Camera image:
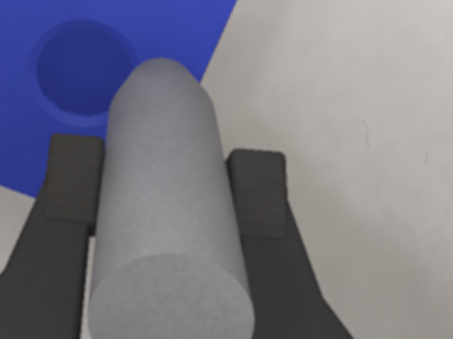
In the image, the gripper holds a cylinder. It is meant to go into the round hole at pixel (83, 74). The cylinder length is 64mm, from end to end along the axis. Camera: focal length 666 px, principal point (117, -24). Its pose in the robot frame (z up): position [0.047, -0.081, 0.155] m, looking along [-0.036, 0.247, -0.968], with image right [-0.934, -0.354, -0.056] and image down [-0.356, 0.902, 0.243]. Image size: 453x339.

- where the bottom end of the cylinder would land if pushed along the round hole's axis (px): (160, 84)
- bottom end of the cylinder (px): (160, 88)
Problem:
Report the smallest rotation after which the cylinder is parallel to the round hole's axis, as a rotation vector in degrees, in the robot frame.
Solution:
[4, 2, 0]
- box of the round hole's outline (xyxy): [35, 28, 132, 118]
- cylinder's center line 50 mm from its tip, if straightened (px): (163, 226)
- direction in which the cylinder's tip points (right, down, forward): [0.04, -0.31, 0.95]
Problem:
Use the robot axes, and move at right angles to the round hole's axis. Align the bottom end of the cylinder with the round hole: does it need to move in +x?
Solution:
yes
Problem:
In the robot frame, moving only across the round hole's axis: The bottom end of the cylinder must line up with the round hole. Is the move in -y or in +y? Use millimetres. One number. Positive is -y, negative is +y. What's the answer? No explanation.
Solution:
-4.3
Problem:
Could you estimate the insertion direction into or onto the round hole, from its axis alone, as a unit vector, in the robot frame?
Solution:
[0.00, 0.00, -1.00]
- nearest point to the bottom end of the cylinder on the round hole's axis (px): (82, 78)
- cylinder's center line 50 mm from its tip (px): (167, 248)
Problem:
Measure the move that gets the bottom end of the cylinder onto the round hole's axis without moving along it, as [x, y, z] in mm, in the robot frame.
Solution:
[16.8, 4.3, 0.0]
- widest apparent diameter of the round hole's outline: 97 px
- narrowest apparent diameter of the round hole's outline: 90 px
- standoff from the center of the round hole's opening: 2.5 mm
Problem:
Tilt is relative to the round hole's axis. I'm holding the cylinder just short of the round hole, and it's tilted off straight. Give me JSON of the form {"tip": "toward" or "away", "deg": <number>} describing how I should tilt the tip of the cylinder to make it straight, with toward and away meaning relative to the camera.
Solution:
{"tip": "away", "deg": 4}
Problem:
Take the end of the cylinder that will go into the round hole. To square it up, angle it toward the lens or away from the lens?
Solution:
Away from the lens
